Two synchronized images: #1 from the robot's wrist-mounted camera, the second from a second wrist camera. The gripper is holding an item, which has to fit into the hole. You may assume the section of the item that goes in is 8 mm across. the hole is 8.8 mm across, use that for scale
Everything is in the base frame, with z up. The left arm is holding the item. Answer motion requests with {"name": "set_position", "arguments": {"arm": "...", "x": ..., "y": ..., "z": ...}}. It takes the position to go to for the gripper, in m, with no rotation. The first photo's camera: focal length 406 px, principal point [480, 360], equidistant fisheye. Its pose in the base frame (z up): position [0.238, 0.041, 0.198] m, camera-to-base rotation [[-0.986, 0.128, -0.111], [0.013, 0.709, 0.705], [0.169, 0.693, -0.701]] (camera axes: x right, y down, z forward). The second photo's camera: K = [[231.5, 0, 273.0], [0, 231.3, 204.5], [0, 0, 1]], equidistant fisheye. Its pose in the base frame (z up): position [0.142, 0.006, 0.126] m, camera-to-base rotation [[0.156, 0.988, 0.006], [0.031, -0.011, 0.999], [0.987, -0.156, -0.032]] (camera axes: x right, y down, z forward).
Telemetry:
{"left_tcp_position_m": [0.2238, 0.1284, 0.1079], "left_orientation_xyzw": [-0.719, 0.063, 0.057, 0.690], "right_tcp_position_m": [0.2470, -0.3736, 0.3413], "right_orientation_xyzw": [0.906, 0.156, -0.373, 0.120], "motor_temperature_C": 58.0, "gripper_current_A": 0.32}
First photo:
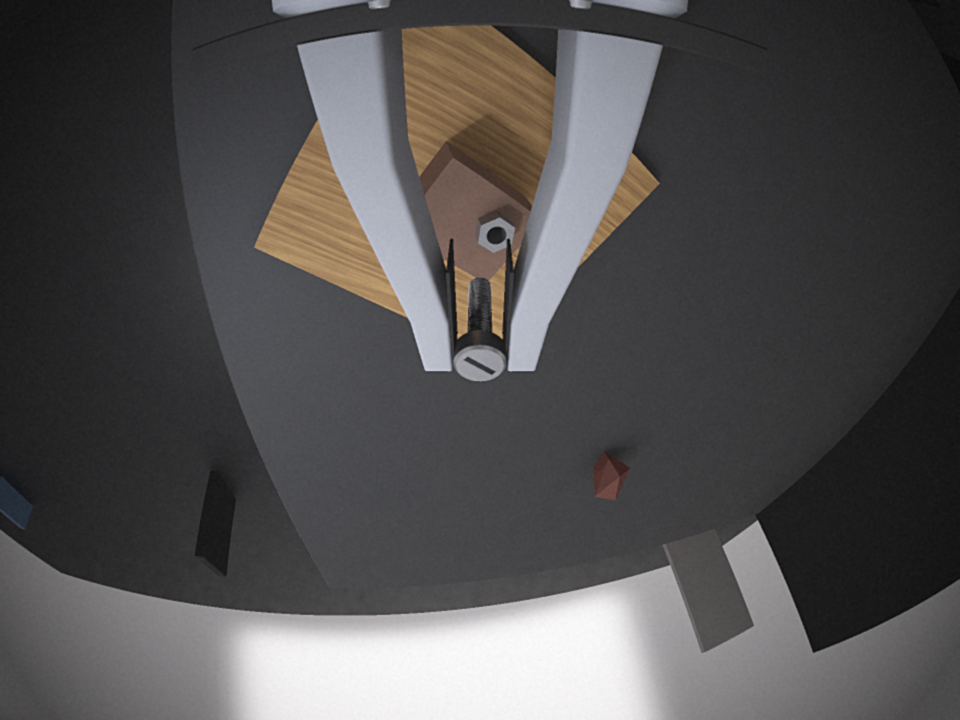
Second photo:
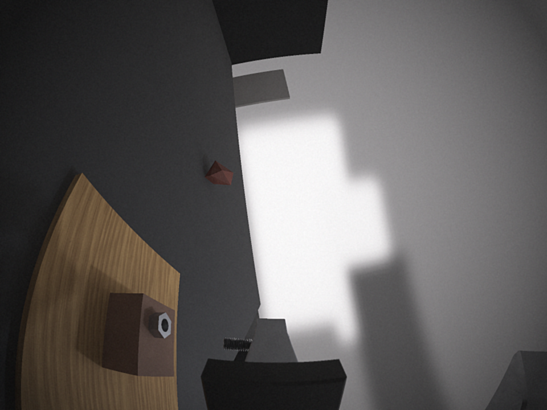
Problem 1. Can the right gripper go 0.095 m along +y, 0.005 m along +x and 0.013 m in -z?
{"name": "set_position", "arguments": {"arm": "right", "x": 0.2520, "y": -0.2786, "z": 0.3283}}
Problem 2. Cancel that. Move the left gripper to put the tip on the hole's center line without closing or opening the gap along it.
{"name": "set_position", "arguments": {"arm": "left", "x": 0.2103, "y": 0.1283, "z": 0.1079}}
